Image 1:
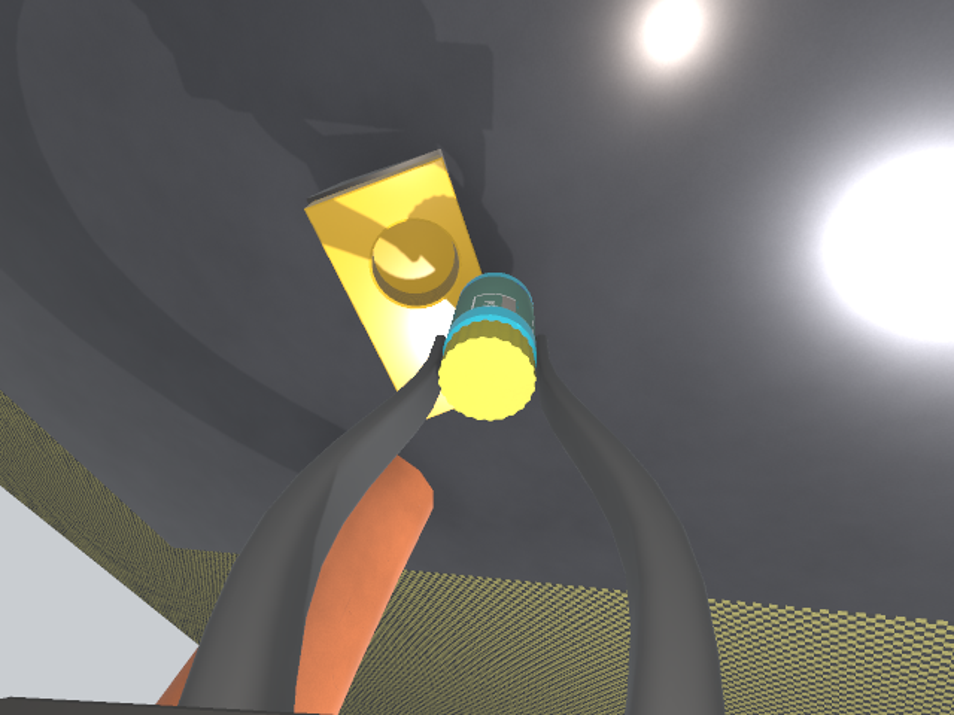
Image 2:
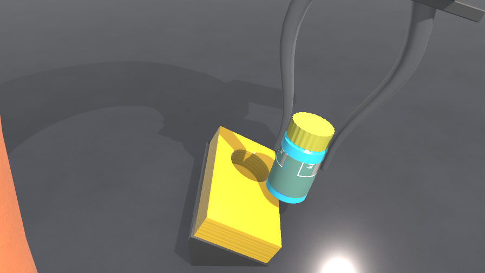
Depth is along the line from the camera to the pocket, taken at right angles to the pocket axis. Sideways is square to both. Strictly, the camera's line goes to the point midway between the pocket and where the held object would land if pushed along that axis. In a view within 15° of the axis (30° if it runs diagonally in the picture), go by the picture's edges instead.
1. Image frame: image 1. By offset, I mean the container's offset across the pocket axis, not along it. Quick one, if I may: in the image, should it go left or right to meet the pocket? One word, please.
left
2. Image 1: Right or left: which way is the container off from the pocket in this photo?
It's off to the right.
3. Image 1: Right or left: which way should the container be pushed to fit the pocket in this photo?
It should be pushed to the left.
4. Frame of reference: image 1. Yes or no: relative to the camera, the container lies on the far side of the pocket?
Yes
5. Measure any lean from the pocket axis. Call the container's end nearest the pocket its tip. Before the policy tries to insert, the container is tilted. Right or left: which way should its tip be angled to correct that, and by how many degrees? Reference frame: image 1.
Left, 13 degrees
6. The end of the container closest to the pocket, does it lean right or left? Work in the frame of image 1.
It leans right.
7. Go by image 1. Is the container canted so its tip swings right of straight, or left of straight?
Right
